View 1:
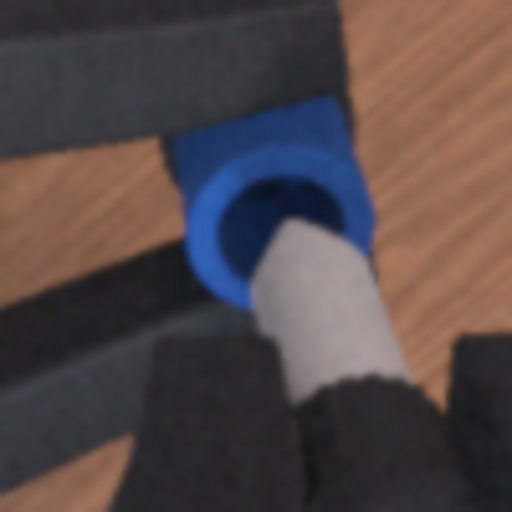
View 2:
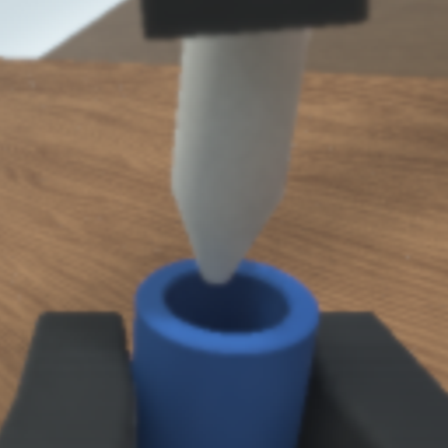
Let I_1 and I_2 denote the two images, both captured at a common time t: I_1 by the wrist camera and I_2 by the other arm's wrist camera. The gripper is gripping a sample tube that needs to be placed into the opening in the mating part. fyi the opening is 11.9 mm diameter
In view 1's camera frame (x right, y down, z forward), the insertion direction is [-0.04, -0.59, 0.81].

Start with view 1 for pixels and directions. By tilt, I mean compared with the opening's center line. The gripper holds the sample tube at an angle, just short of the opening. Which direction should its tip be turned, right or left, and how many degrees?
Right, 2 degrees
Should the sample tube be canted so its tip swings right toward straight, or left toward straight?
Right
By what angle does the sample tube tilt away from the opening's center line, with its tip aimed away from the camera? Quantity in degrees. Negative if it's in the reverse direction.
-1
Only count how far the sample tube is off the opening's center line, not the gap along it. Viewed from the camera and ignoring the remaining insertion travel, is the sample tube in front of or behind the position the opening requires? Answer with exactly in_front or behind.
in_front
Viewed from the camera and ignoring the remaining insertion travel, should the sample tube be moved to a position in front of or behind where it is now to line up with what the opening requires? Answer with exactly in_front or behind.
behind
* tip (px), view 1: (293, 231)
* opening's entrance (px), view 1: (281, 234)
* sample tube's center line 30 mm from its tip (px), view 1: (357, 433)
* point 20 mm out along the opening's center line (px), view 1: (310, 354)
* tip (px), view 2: (215, 277)
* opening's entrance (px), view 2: (226, 299)
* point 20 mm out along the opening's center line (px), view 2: (249, 100)
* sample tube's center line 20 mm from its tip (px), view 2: (241, 73)
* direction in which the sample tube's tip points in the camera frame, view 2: [-0.02, 0.85, 0.53]
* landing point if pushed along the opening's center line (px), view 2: (214, 293)
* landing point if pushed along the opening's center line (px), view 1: (291, 222)
